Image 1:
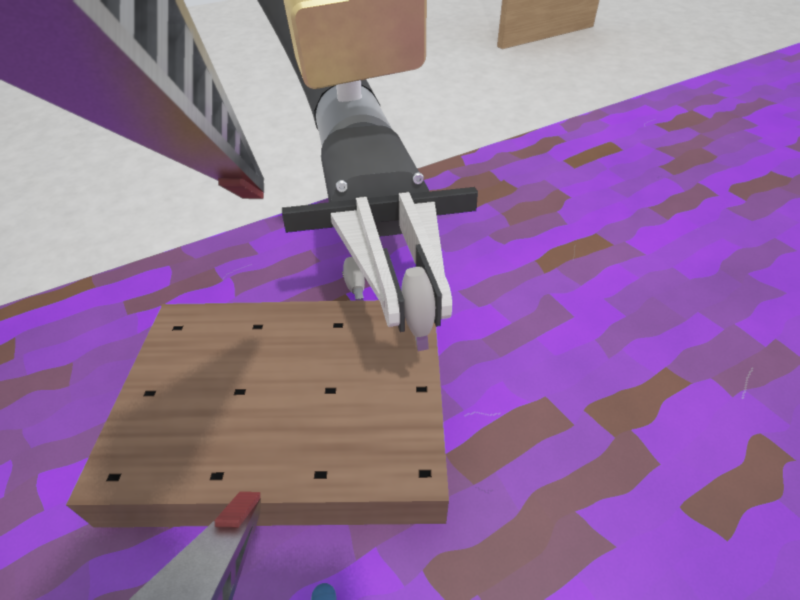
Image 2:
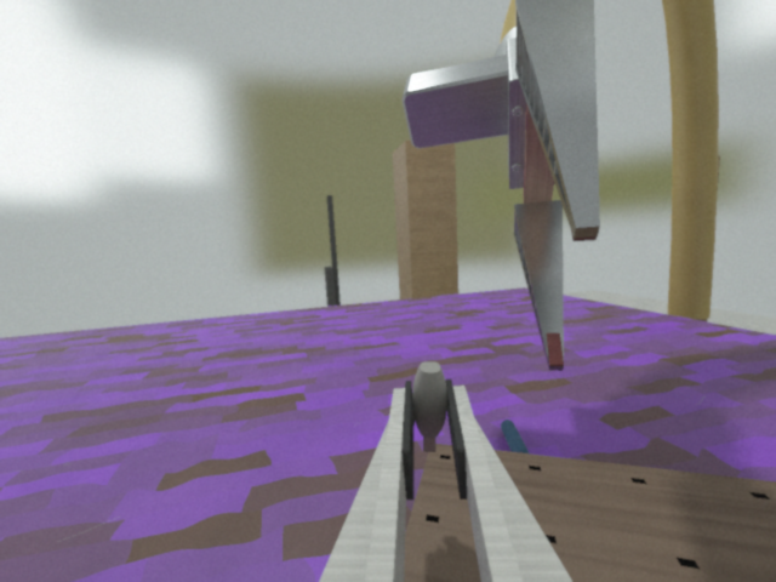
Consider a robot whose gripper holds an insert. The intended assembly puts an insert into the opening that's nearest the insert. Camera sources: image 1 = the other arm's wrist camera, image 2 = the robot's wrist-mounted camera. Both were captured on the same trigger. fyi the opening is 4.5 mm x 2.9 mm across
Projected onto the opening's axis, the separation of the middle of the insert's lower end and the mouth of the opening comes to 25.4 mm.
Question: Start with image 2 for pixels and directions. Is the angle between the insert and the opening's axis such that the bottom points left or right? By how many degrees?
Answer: left, 2°
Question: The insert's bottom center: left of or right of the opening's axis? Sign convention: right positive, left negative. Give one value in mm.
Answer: 0
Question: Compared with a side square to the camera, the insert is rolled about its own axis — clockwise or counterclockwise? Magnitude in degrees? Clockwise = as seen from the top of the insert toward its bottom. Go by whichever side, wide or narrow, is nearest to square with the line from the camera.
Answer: Unclear from this view: probably between 6° clockwise and 25° counterclockwise. I'd look again from closer, or from another side.
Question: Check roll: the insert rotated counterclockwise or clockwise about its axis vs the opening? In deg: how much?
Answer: Hard to tell from this view: somewhere between 11° clockwise and 17° counterclockwise. A closer look or another angle would help.
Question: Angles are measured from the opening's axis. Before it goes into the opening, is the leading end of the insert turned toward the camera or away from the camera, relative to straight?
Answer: away
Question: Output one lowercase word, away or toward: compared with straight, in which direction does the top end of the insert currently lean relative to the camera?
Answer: toward
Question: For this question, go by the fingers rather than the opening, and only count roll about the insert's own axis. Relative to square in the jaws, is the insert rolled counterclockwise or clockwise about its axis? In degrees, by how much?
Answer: Hard to tell from this view: somewhere between 21° clockwise and 6° counterclockwise. A closer look or another angle would help.
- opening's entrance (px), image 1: (421,389)
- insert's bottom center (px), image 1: (422,348)
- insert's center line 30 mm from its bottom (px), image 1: (415,276)
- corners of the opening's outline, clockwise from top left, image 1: (415,386), (427,386), (427,392), (415,392)
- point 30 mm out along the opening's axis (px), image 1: (422,340)
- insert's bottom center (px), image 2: (429,449)
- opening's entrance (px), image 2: (432,518)
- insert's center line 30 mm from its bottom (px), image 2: (430,371)
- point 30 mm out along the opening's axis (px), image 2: (429,436)
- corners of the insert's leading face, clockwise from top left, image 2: (423,446), (435,446), (435,452), (423,452)
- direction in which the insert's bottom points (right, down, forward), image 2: [0.03, 0.93, 0.36]
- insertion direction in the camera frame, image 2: [0.05, 0.99, 0.14]
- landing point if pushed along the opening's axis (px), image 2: (432,518)
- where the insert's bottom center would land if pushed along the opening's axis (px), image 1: (421,389)
